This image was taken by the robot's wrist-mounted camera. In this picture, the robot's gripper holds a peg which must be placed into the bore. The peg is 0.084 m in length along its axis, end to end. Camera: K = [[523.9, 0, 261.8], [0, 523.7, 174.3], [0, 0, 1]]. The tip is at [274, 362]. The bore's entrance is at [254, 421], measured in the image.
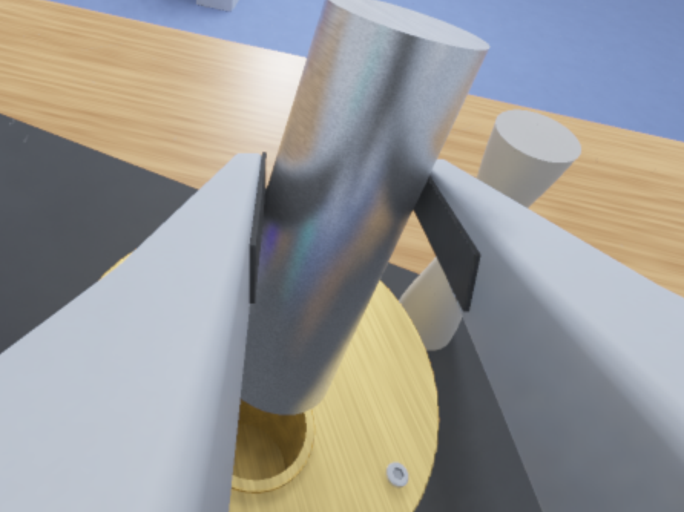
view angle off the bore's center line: 22.7 degrees
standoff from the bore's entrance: 27.4 mm
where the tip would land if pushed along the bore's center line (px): [260, 410]
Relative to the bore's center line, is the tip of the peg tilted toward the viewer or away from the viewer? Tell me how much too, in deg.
toward, 15.6 degrees
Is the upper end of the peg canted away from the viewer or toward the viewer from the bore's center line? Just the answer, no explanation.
away
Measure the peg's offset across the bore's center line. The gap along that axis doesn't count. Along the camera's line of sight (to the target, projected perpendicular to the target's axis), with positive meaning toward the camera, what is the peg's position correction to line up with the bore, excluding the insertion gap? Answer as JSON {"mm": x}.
{"mm": 3.3}
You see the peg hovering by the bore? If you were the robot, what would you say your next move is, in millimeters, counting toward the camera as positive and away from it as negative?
+3.3 mm
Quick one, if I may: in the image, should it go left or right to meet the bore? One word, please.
left
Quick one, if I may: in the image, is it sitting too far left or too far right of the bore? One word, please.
right
